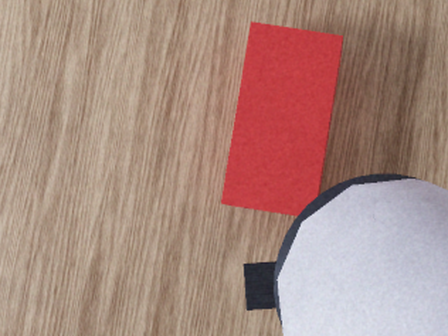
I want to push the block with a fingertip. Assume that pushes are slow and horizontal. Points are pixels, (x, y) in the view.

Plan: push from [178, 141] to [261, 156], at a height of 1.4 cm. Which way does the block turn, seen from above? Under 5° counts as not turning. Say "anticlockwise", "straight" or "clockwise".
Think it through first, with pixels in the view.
In the view, it goes mostly right.
The center of mass is at [284, 123].
The push's line passes below the center of mass.
Pushing right, below the center of mass, turns it counterclockwise.
Answer: anticlockwise
